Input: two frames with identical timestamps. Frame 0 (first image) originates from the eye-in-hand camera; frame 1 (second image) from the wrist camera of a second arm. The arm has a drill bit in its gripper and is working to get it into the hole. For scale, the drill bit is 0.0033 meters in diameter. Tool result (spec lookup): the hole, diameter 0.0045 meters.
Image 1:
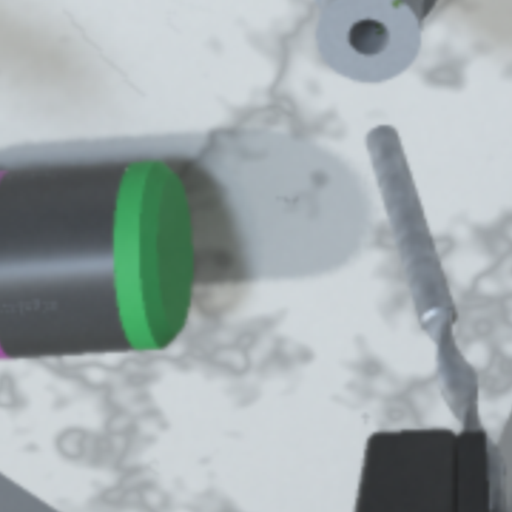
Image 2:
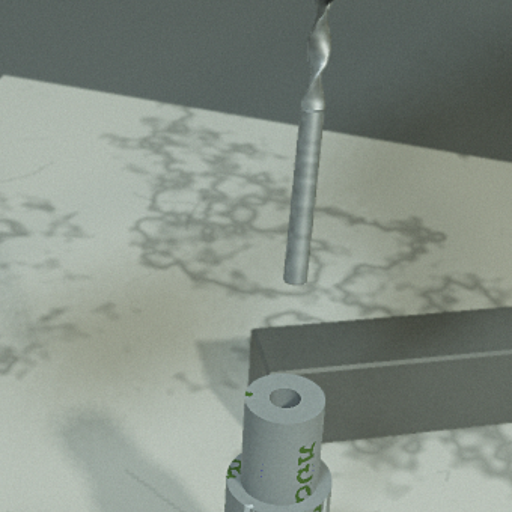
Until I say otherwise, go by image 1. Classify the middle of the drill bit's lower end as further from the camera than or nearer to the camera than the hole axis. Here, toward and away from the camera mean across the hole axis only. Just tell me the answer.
further
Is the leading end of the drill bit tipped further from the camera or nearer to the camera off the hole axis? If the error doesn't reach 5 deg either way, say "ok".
nearer
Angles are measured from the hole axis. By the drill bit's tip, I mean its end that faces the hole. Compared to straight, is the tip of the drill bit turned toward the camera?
Yes
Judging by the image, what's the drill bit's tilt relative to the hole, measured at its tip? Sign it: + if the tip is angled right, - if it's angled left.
-15.7°
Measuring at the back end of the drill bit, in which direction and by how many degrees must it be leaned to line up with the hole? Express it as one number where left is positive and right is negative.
+15.7°
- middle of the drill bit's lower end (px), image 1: x=380, y=135
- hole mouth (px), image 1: x=368, y=37
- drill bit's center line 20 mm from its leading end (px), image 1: x=429, y=288
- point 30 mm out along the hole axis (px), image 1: x=351, y=195
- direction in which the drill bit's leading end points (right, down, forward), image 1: [-0.28, -0.60, 0.75]
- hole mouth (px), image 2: x=285, y=398
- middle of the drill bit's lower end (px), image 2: x=294, y=282
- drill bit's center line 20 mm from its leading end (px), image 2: x=309, y=137
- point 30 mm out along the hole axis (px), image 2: x=298, y=211
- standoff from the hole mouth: 17.4 mm
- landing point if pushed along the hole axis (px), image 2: x=287, y=386
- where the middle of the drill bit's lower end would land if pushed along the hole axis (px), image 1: x=388, y=49
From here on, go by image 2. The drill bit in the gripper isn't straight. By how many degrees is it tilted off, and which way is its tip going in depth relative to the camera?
18.6°, tip toward the camera
